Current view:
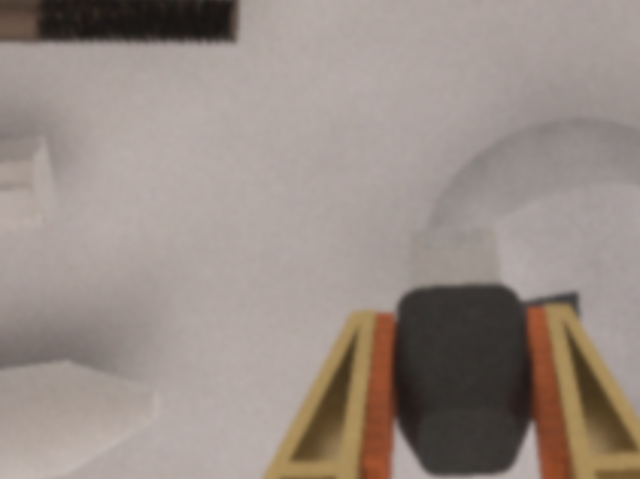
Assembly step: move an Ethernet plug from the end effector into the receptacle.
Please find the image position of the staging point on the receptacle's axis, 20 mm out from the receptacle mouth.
[570, 423]
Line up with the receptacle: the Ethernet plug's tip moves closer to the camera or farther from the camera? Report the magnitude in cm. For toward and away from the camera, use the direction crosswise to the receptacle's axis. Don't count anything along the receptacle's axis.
Farther, 2.3 cm
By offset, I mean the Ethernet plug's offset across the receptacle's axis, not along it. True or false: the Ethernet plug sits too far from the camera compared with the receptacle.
False
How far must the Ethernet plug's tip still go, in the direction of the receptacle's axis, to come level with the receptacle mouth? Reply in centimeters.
0.9 cm
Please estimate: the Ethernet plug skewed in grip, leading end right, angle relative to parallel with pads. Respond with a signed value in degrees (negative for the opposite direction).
-2.0
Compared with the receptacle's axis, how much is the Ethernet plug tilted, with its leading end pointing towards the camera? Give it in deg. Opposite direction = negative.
-1.0
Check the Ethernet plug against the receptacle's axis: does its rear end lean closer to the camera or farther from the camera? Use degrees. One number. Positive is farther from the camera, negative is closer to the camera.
-1.0
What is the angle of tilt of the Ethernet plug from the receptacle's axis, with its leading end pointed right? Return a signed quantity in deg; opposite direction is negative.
3.6
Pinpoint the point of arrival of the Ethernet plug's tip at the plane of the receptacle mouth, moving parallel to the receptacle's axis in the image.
[446, 208]
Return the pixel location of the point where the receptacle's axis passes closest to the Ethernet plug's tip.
[553, 360]
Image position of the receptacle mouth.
[541, 316]
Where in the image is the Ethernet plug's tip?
[453, 248]
